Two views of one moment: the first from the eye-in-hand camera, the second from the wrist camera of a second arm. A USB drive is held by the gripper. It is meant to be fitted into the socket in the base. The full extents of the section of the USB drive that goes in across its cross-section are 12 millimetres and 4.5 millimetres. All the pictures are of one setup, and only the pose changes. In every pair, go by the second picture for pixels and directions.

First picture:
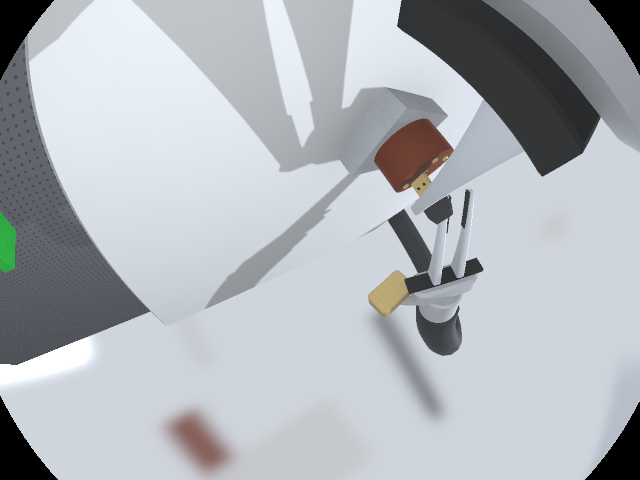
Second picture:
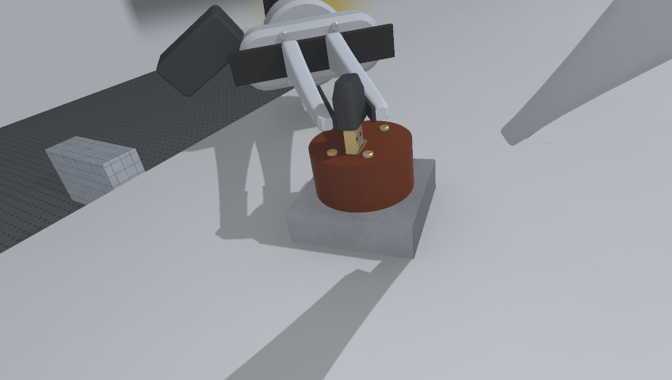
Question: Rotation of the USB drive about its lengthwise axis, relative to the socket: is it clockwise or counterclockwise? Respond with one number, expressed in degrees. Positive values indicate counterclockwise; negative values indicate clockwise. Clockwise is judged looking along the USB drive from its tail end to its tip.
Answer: 2.1

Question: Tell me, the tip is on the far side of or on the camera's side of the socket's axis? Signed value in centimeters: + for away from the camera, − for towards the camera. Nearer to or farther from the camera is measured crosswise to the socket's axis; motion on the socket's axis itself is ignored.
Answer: -0.18

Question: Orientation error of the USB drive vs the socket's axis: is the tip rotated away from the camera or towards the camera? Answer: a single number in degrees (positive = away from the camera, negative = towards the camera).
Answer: 0.0

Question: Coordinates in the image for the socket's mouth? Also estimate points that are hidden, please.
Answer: x=356, y=146

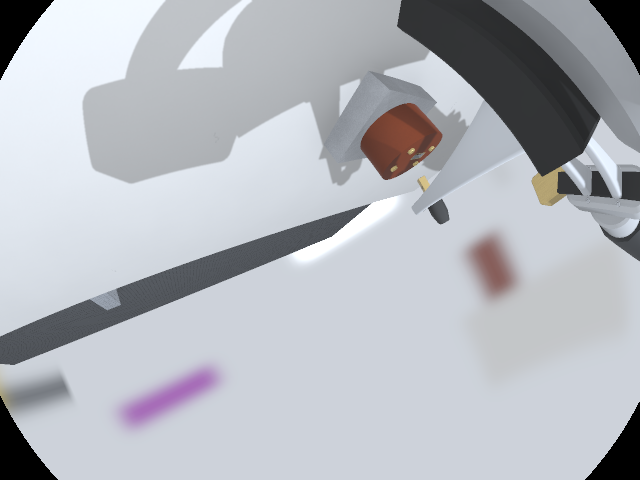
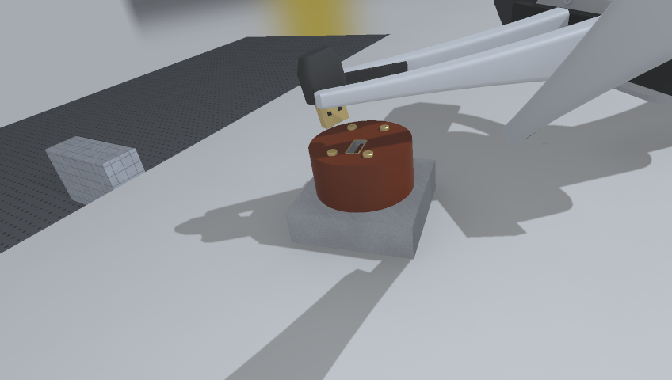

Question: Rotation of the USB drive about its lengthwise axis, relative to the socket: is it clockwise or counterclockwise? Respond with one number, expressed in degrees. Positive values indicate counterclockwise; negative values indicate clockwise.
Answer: -36.6

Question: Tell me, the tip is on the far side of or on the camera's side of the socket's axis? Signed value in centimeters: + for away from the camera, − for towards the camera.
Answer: 0.30

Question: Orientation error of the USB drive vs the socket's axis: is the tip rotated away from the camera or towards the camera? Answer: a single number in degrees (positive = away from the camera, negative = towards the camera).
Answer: -0.4

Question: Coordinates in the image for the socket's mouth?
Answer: x=356, y=146

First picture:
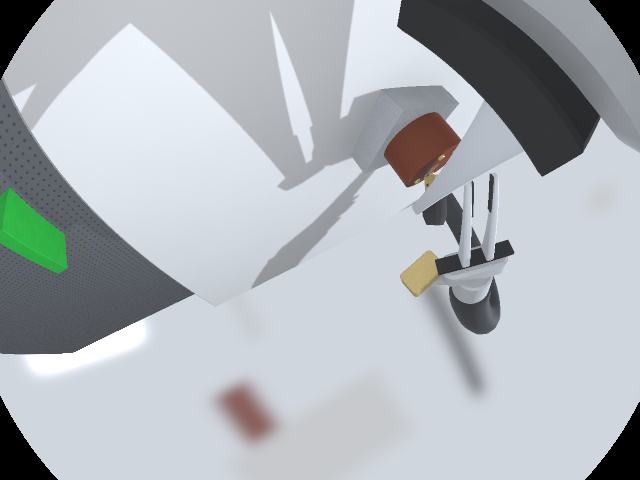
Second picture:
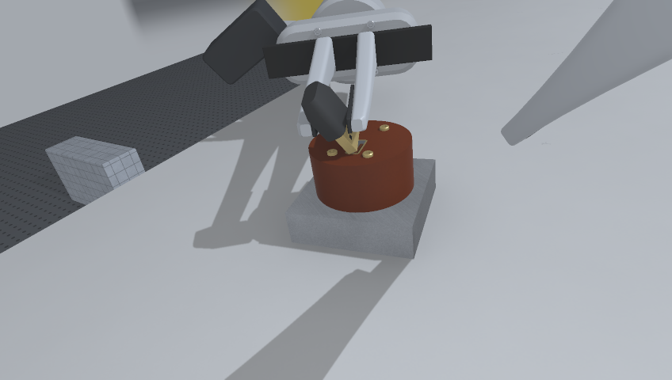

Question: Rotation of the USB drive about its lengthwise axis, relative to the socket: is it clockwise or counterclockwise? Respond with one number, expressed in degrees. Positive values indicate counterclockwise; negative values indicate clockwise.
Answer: 6.4

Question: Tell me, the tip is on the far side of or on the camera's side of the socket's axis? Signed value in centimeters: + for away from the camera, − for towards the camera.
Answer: -0.20

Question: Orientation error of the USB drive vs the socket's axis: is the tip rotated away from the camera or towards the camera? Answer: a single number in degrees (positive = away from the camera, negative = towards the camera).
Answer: 14.0

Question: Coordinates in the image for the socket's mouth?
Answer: x=356, y=146

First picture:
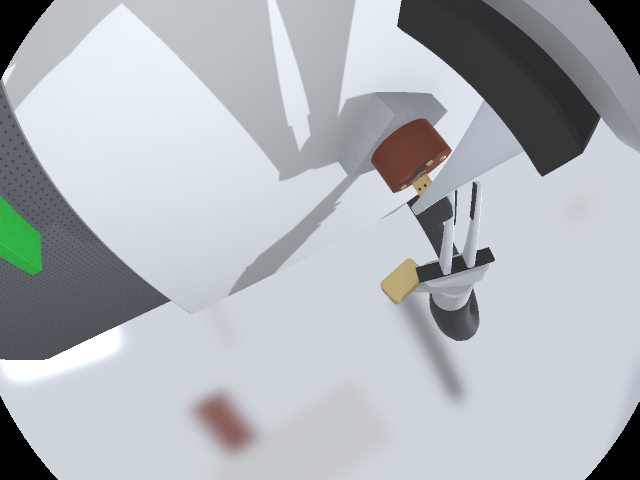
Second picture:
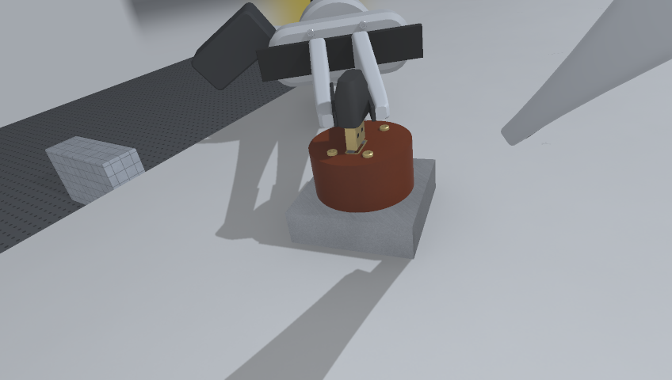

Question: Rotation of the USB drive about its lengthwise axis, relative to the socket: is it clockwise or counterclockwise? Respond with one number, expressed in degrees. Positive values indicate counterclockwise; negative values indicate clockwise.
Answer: -1.3

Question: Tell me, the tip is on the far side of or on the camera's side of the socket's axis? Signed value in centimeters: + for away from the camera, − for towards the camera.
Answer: -0.02

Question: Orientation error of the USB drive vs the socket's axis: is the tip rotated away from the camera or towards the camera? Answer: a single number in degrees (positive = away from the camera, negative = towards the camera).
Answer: 4.9

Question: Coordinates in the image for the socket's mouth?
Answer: x=356, y=146

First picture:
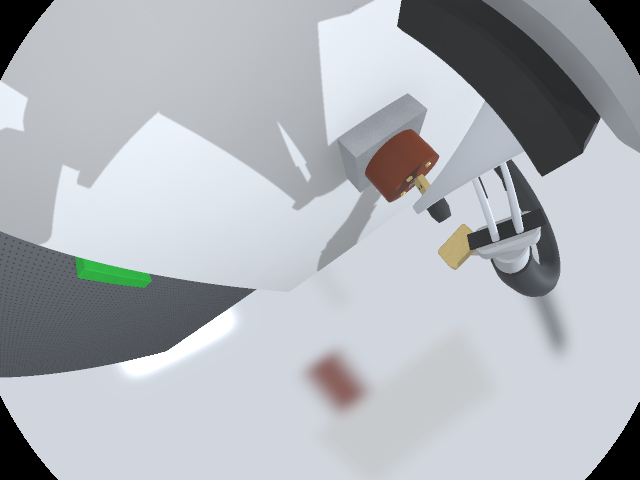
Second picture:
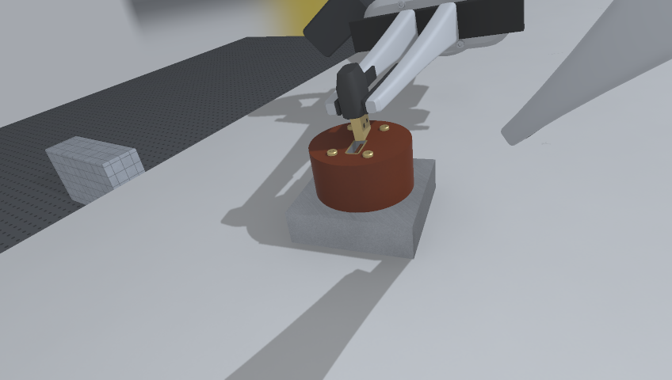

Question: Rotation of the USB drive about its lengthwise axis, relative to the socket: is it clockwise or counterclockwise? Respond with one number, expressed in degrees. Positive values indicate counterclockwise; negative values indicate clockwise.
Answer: 2.8

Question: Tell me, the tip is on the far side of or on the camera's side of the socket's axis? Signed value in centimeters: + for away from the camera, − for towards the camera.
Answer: 0.81

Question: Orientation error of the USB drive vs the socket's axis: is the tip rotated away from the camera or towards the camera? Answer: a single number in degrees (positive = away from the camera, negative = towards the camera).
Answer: 0.7

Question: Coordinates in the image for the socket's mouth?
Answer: x=356, y=146
